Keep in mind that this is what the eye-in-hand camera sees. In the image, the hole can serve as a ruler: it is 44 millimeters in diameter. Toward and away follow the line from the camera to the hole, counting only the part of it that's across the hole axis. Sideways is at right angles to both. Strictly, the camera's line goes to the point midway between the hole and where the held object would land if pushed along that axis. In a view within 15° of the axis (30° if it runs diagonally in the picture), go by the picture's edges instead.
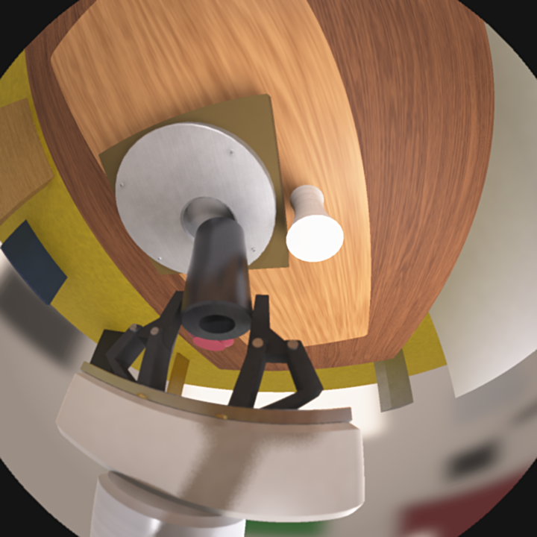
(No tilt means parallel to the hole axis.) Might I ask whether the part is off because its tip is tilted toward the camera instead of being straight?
No

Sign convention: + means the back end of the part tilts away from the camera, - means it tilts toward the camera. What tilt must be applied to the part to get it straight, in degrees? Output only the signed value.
+6

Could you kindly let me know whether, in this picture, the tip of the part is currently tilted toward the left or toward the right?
The tip is tilted toward the left.

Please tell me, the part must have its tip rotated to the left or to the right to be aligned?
To the right.

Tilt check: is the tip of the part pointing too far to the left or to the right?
left

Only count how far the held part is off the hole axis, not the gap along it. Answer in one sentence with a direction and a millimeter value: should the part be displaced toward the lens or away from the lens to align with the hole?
It should be displaced 3.9 mm toward the lens.

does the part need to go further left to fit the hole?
yes

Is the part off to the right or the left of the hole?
It's off to the right.

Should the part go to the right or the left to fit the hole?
It should go to the left.
